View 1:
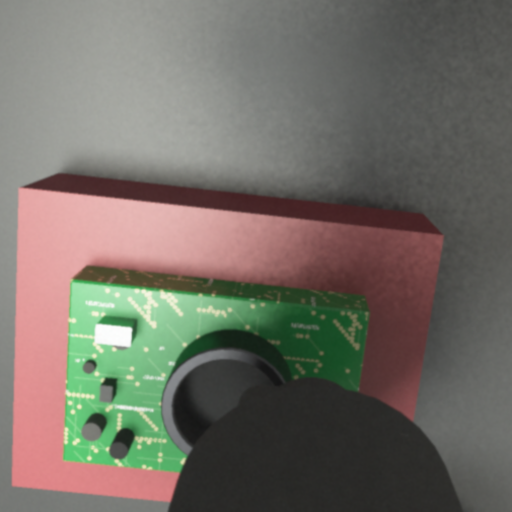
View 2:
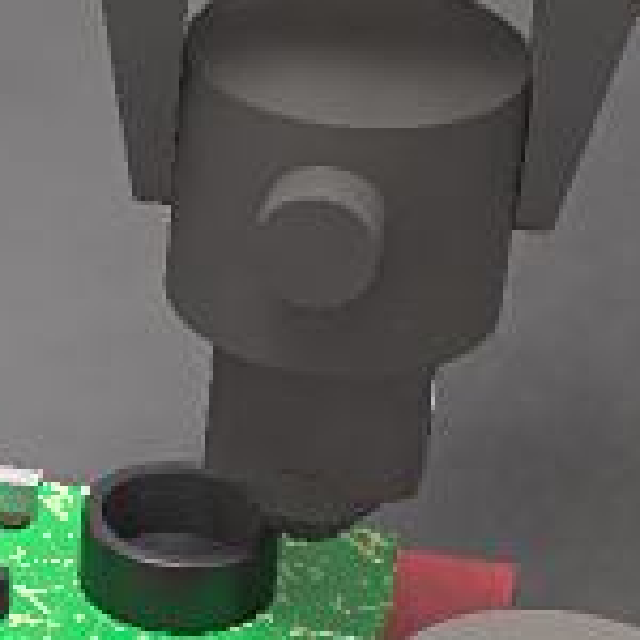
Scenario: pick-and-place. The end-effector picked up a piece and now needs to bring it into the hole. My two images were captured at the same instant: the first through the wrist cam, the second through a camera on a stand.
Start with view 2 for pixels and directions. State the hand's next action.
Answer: Move the piece 19.3 mm left. Then slide it straight in.
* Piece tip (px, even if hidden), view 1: (309, 411)
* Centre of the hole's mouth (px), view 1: (226, 410)
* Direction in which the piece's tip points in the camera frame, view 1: [0.00, -0.23, 0.97]
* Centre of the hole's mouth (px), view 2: (182, 511)
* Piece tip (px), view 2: (309, 520)
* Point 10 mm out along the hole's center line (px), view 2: (187, 455)
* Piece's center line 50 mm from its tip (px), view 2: (339, 231)
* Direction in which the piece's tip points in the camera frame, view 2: [-0.01, 0.83, 0.56]
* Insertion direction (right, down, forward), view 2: [-0.01, 0.83, 0.56]
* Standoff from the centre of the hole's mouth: 0.4 mm
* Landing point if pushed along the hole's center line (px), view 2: (308, 522)
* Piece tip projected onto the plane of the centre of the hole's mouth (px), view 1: (309, 410)

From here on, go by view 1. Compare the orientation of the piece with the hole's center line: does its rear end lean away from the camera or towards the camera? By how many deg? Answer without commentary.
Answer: 0 degrees
